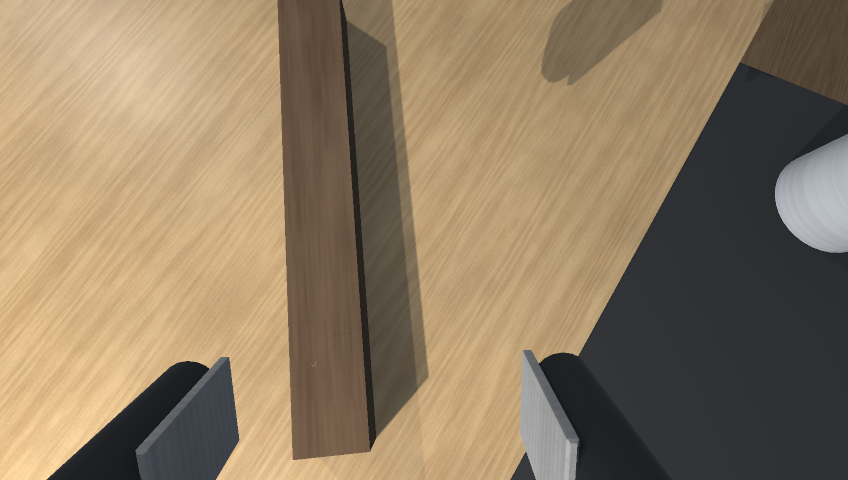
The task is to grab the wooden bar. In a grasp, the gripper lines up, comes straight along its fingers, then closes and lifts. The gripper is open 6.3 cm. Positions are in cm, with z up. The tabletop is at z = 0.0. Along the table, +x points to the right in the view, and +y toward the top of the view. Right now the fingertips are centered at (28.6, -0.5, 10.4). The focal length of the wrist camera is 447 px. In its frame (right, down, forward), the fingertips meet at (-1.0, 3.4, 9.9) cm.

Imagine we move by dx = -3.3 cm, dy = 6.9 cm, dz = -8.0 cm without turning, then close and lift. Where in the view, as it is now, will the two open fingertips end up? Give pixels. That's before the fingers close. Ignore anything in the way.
(250, 205) and (397, 202)

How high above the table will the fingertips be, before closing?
2.4 cm

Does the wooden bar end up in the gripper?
Yes

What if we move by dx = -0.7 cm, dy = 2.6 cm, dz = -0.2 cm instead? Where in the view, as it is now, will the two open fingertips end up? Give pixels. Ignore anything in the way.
(216, 282) and (483, 277)

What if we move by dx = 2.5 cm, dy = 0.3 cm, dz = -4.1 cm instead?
(371, 371) and (572, 366)
